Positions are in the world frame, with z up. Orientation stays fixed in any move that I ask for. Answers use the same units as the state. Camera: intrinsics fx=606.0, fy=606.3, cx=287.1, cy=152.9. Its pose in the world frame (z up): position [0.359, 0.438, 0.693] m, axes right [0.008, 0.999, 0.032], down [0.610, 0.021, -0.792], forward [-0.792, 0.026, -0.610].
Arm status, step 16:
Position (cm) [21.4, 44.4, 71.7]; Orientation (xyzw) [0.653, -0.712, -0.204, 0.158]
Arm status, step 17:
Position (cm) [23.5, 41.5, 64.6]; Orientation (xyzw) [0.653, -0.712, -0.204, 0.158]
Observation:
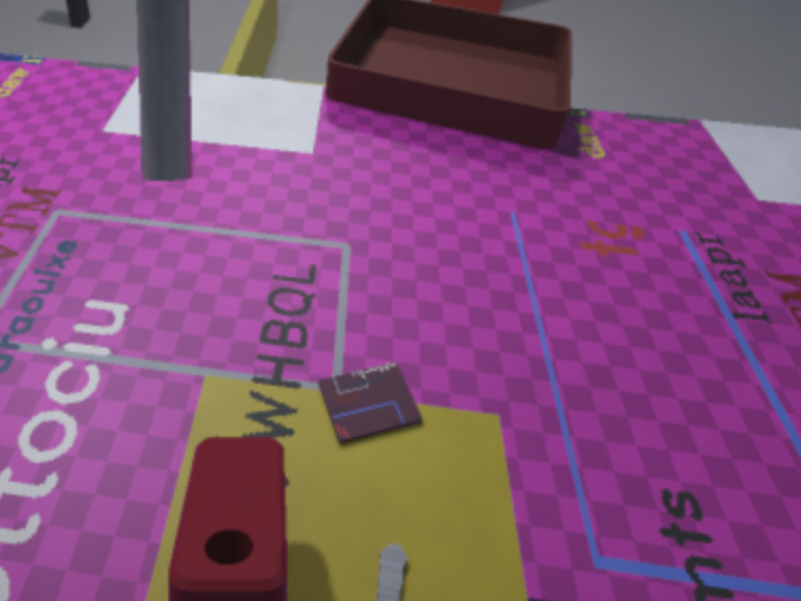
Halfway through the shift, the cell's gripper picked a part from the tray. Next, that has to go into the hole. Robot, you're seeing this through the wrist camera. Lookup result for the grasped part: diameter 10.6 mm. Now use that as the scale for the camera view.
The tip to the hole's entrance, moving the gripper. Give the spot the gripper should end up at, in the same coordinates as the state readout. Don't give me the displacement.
[27.9, 42.9, 57.5]
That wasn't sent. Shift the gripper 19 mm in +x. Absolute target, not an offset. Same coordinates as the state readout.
[25.4, 41.5, 64.6]
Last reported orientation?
[0.653, -0.712, -0.204, 0.158]
